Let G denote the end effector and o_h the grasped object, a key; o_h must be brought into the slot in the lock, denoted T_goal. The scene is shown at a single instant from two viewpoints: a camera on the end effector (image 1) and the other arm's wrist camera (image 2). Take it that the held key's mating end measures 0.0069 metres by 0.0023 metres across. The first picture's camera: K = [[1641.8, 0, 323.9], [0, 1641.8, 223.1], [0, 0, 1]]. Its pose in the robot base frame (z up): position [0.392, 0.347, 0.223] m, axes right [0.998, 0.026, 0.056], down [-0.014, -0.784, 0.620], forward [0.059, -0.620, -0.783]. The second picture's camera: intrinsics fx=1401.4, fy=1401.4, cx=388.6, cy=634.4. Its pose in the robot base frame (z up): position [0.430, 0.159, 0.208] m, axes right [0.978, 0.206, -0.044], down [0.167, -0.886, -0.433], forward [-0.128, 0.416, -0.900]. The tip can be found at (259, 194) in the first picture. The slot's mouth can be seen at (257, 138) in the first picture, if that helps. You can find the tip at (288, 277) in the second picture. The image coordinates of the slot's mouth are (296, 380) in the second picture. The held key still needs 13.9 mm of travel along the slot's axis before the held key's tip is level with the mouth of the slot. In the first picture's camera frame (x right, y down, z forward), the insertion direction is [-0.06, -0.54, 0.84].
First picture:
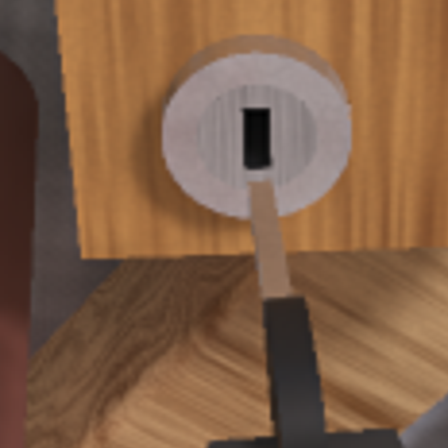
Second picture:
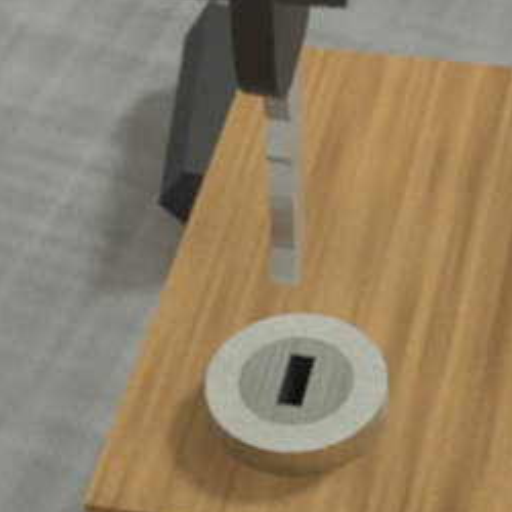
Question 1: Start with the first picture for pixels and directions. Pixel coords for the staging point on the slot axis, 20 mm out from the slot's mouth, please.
(261, 242)
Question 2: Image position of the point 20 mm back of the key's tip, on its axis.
(278, 315)
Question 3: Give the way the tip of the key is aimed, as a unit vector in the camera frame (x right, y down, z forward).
[-0.12, -0.54, 0.83]
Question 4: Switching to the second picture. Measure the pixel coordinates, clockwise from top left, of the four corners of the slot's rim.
(290, 353), (316, 357), (301, 407), (275, 404)
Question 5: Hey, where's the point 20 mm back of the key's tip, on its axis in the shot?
(282, 115)
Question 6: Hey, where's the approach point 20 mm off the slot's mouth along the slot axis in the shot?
(279, 242)
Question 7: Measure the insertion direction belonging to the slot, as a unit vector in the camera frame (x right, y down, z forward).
[0.03, 0.52, 0.85]
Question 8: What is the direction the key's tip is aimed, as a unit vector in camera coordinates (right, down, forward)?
[-0.03, 0.51, 0.86]
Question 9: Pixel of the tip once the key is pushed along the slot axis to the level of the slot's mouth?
(299, 370)
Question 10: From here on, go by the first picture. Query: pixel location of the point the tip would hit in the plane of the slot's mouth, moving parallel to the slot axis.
(256, 125)
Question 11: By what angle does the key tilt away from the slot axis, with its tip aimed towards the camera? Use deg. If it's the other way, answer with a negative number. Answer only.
0.5
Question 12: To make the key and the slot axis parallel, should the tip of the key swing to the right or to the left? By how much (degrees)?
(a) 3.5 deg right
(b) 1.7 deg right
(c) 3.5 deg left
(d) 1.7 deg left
a
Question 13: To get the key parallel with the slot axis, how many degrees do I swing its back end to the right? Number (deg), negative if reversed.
-3.5
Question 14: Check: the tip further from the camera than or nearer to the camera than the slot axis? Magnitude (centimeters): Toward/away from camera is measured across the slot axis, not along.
nearer, 0.15 cm
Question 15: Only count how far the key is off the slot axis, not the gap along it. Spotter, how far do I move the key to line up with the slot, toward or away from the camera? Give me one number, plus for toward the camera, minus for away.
-1.5 mm
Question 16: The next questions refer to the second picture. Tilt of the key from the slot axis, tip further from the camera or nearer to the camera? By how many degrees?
further, 1.5 deg
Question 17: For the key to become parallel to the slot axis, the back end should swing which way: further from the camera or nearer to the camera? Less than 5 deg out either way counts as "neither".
neither
